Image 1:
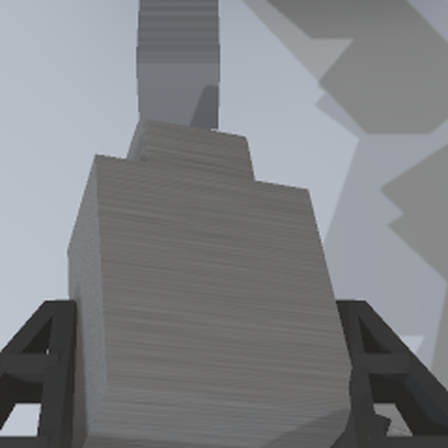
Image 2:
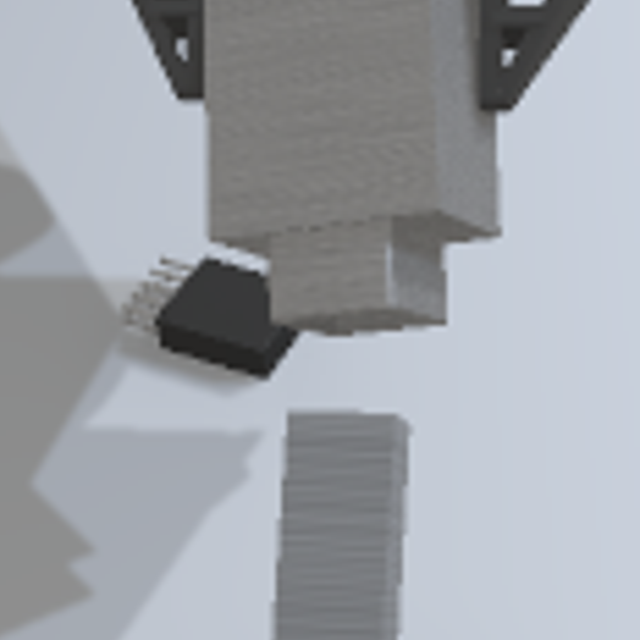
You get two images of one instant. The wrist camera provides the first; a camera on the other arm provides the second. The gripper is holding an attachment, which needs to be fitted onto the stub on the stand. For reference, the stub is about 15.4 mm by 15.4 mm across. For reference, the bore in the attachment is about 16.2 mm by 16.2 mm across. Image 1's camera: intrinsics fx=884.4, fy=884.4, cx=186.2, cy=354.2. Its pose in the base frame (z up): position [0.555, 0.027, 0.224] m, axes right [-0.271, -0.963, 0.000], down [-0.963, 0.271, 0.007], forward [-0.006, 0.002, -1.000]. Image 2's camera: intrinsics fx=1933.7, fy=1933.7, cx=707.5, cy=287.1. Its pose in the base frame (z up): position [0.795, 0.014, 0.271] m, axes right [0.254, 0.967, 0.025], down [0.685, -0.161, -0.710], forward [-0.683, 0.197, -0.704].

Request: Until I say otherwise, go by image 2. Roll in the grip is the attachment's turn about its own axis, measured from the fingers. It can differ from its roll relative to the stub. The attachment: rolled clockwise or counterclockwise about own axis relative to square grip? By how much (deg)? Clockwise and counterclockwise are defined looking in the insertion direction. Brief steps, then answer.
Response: Across its leading end, its midline runs from (299,330) to (422,315)
Square in the fingers, that would run from (292,327) to (428,318)
So it's rolled about 17° clockwise
Final answer: clockwise, 17°

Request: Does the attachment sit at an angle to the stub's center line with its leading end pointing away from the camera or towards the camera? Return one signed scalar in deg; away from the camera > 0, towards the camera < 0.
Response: -1

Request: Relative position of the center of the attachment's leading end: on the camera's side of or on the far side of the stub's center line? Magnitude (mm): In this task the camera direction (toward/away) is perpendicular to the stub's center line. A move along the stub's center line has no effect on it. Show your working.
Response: Image 2: leading end at (360,322), stub at (350,417)
Image 1: leading end at (178,168), stub at (178,97)
Let g be the gap along the axis, d the offset away from image 2's camera, and s the offset to the right in image 2
s ≈ 0.7 mm
In image 2 it looks 14.3 mm out along the axis: 1.0 g - 0.1 d = 14.3
In image 1 it looks 12.6 mm out along the axis: 0.63 g + 0.77 d + 0.15 s = 12.6
Solving: g = 14.7 mm, d = 4.2 mm
Final answer: far side, 4.2 mm

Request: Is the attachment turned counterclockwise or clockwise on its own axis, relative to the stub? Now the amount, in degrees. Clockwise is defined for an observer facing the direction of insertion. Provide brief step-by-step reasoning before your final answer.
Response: Across its leading end, its midline runs from (299,330) to (422,315)
Matched to the stub, that would run from (292,327) to (428,318)
So it's rolled about 17° clockwise
Final answer: clockwise, 17°

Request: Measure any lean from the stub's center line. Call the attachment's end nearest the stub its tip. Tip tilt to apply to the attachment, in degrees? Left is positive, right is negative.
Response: +5°
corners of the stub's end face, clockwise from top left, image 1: (135,63), (220,63), (218,129), (139,129)
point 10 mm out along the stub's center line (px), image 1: (178,133)
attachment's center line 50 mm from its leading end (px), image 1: (208,398)
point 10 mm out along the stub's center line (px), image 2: (354,350)
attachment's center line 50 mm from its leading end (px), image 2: (349,4)
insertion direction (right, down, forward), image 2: [-0.03, 0.98, -0.17]
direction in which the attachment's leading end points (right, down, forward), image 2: [0.07, 0.98, -0.17]
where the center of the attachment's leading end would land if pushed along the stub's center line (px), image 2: (354,420)
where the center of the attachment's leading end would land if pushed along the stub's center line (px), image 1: (179,115)

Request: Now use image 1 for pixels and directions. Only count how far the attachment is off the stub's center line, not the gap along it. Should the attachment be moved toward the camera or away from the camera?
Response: toward the camera
